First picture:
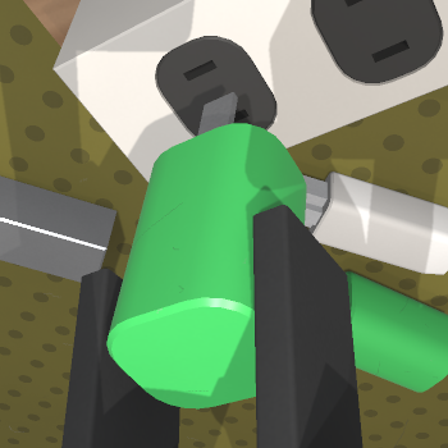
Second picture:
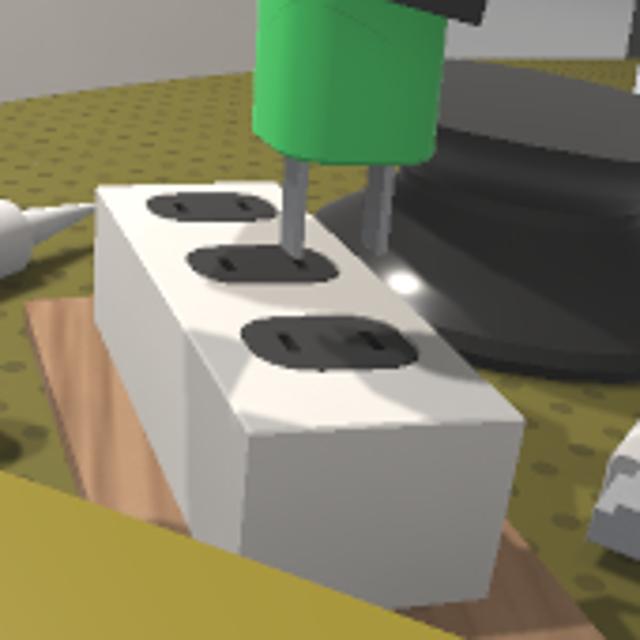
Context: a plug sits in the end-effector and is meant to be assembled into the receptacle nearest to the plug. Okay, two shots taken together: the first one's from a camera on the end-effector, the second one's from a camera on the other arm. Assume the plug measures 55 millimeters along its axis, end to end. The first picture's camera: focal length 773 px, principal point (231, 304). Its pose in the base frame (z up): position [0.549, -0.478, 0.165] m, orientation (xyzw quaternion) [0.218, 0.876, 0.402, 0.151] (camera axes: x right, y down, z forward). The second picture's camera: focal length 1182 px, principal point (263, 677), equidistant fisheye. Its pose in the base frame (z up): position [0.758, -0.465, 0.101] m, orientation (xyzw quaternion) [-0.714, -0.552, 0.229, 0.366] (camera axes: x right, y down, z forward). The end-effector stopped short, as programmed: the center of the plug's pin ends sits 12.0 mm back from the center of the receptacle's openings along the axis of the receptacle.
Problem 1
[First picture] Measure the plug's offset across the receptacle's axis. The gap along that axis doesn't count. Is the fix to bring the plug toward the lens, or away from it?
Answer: Away from the lens, 2.6 mm.
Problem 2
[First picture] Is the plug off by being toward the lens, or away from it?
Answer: Toward the lens, 2.6 mm.
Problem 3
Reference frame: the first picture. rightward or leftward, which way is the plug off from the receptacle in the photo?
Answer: rightward
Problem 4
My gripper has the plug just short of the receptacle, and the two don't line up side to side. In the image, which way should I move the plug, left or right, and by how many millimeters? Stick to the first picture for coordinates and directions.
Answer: Left, 5.0 mm
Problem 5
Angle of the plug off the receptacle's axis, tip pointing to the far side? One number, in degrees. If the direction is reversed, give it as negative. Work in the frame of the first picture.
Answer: 1
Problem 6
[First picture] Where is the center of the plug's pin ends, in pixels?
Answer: (238, 126)
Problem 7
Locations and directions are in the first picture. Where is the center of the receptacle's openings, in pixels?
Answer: (216, 95)
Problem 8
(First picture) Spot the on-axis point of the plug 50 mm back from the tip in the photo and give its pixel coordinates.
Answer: (205, 332)
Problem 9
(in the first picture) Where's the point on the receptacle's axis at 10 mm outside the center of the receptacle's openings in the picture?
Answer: (211, 126)
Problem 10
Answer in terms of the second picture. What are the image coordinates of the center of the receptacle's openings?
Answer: (330, 341)
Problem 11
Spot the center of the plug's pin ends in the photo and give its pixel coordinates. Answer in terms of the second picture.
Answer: (332, 251)
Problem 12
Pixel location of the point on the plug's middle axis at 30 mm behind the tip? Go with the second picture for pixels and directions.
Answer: (348, 50)
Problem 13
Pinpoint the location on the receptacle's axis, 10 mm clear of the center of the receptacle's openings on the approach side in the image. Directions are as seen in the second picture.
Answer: (337, 277)
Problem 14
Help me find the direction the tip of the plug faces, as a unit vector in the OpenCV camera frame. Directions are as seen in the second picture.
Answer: [-0.05, 0.77, 0.63]
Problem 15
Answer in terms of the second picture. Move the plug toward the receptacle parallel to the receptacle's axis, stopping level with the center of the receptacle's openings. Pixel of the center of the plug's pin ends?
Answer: (324, 326)
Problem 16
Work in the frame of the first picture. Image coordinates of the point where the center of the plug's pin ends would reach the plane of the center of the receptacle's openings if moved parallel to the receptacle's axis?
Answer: (243, 88)
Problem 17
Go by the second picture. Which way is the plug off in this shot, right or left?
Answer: It's off to the left.
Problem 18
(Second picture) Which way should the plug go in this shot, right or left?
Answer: It should go right.
